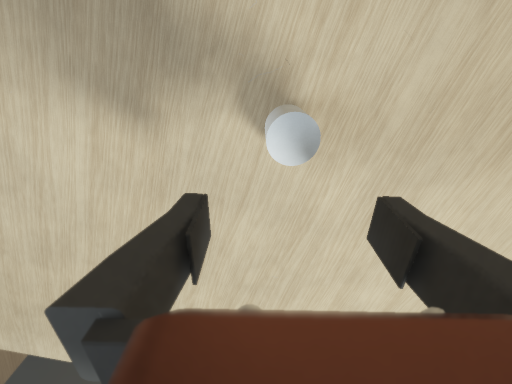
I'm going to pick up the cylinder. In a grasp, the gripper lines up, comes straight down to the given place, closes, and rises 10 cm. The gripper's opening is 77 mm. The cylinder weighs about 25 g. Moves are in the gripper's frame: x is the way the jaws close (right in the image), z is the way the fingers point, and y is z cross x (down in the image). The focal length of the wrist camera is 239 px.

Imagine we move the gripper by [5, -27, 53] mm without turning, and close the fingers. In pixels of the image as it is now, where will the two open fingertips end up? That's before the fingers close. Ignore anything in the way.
[230, 134] and [353, 135]

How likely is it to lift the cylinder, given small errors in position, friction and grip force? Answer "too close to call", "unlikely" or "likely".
likely
